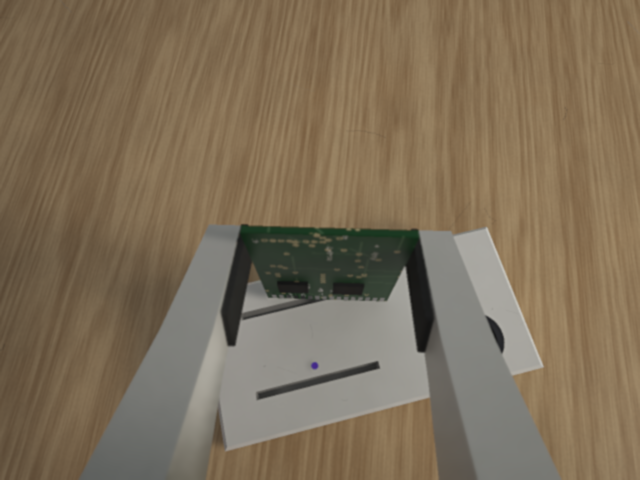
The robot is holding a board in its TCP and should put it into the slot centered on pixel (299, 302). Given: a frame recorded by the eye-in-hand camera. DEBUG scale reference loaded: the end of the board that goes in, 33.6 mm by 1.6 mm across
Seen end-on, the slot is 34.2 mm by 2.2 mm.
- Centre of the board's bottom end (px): (327, 297)
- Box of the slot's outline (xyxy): [240, 285, 358, 320]
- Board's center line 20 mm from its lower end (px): (328, 276)
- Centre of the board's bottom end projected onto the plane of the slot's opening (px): (327, 298)

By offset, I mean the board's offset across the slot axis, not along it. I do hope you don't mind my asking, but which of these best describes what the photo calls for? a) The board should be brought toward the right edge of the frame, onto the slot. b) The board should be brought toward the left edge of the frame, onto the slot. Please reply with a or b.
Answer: b

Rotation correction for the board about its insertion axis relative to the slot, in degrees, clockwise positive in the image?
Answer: -16

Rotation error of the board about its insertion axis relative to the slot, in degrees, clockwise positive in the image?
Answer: +16

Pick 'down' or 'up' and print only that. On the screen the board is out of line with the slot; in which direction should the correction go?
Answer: down
